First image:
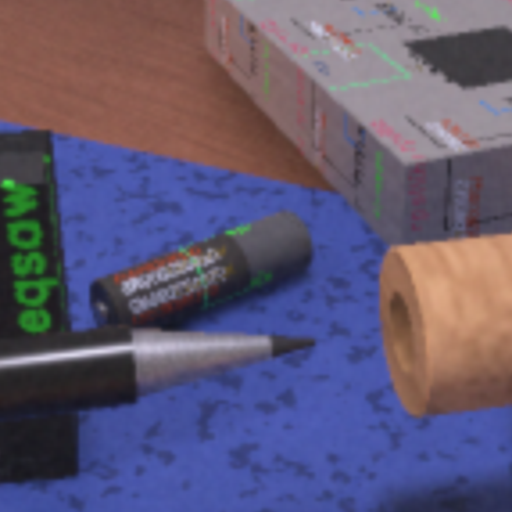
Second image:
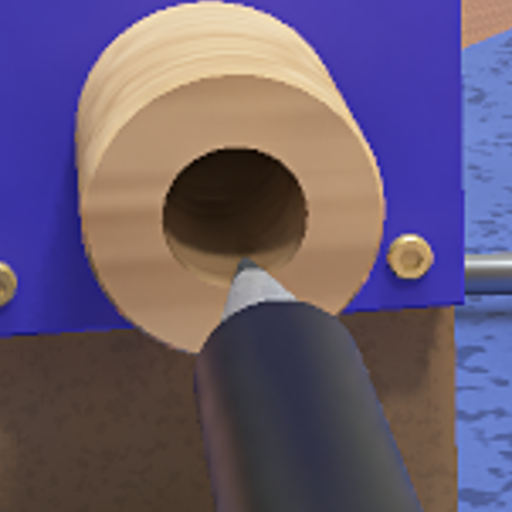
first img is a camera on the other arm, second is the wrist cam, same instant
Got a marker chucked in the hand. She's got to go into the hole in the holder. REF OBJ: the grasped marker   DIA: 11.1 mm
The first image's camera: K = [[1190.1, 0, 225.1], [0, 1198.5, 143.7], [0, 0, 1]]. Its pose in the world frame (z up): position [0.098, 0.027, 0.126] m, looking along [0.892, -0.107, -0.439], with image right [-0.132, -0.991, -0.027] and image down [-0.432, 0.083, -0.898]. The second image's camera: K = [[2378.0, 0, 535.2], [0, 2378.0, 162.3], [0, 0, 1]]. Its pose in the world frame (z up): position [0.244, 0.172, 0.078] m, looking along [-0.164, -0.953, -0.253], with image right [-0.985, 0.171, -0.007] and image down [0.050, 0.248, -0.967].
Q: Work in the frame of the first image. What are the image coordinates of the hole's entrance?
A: (401, 331)
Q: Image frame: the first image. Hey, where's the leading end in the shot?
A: (314, 341)
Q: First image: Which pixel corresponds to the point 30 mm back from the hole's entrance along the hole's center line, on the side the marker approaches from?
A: (197, 356)
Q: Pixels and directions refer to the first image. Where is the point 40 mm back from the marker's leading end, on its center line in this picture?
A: (34, 376)
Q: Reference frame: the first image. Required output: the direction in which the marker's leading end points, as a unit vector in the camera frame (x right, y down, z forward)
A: [0.99, -0.10, 0.13]
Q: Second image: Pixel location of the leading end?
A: (245, 264)
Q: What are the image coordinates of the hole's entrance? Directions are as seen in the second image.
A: (235, 217)
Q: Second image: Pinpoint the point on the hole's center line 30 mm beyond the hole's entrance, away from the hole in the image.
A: (270, 334)
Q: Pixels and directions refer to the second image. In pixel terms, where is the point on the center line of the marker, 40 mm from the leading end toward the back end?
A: (301, 458)
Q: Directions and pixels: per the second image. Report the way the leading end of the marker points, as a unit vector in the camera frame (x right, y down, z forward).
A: [-0.20, -0.25, 0.95]
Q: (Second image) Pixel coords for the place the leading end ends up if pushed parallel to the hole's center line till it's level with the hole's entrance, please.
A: (232, 218)
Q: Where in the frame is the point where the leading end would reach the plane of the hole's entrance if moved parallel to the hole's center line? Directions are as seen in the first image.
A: (401, 331)
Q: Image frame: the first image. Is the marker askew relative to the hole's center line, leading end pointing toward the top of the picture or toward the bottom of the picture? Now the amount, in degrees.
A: 0°
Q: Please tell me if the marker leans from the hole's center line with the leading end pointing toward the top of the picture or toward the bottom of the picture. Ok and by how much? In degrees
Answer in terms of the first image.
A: 0°
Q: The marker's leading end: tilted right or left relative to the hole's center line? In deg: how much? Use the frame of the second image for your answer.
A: 0°
